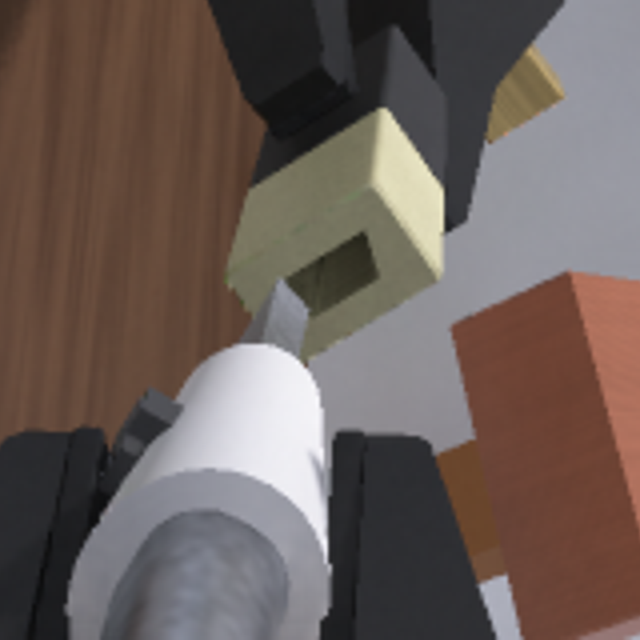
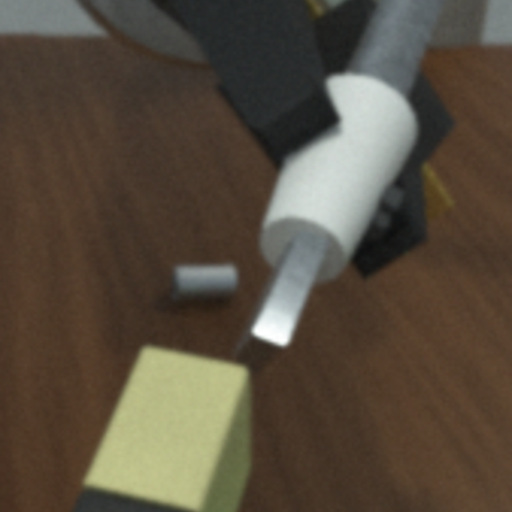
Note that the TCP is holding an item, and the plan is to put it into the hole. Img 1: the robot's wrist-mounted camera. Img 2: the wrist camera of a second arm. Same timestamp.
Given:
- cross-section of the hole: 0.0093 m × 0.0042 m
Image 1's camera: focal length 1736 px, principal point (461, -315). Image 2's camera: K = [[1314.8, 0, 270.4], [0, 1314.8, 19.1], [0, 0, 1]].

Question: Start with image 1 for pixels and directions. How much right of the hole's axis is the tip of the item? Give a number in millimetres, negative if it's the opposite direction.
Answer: -4
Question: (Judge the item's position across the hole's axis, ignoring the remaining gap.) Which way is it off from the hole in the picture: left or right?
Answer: Left
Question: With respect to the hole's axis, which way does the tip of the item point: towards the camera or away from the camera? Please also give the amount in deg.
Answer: away, 6°
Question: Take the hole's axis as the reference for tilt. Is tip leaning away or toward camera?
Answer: away
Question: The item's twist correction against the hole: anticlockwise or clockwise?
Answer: The twist correction is clockwise.
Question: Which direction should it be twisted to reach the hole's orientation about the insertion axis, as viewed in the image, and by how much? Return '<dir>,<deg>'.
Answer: clockwise,25
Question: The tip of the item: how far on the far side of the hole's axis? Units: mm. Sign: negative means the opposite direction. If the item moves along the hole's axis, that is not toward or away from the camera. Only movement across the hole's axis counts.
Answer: 0
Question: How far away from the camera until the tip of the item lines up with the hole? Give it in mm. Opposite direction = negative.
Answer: 0
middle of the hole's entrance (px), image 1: (332, 278)
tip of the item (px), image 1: (271, 329)
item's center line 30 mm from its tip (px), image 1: (214, 541)
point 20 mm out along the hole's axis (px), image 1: (310, 416)
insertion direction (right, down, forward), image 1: [0.00, -0.15, 0.99]
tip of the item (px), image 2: (256, 353)
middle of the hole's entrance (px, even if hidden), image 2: (198, 407)
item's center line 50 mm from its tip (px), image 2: (388, 55)
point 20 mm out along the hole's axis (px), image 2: (253, 260)
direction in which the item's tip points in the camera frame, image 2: [-0.34, 0.59, -0.73]
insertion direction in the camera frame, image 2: [-0.25, 0.56, -0.79]
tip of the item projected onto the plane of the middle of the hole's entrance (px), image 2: (229, 431)
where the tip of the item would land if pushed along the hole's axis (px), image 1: (284, 266)
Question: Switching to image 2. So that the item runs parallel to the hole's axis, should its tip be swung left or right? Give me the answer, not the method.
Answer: right
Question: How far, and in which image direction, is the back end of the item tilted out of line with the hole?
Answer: 4° to the right
